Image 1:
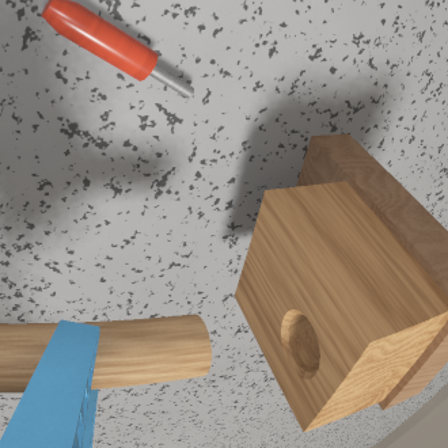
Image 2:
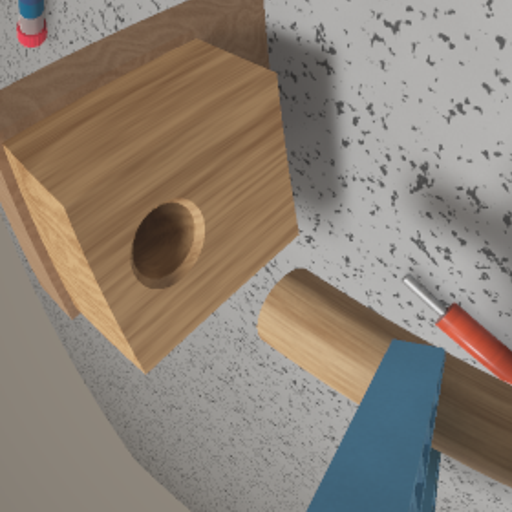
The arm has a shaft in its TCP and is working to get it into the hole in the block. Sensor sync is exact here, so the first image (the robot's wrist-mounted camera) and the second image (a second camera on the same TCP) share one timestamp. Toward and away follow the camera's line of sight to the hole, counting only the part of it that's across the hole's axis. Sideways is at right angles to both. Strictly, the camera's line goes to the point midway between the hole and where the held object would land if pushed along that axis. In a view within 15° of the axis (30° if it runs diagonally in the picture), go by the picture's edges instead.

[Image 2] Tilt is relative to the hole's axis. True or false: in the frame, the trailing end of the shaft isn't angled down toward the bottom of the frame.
False
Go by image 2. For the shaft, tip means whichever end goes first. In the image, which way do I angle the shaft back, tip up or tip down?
Tip down
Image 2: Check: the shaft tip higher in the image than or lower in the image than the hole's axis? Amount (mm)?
3.4 mm higher
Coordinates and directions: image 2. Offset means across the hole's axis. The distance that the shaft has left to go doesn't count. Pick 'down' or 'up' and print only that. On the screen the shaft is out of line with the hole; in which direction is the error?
up
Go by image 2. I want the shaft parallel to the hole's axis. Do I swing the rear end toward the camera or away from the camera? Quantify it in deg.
5° toward
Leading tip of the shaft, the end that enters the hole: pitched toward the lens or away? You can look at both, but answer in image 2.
Toward the lens
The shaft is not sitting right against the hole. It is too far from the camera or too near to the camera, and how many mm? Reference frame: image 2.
Too far from the camera, by 6.0 mm.
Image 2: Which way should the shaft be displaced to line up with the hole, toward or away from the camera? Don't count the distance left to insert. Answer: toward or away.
toward
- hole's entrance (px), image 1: [299, 344]
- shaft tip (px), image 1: [198, 345]
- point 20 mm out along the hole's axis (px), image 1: [240, 359]
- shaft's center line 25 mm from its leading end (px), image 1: [111, 354]
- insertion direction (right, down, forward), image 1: [0.94, -0.03, 0.35]
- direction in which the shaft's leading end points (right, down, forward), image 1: [0.92, 0.06, 0.40]
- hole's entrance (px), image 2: [169, 244]
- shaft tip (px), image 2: [285, 305]
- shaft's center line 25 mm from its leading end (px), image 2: [382, 367]
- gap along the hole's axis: 31.8 mm
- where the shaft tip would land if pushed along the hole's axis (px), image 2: [190, 242]
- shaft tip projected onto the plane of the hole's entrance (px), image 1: [294, 323]
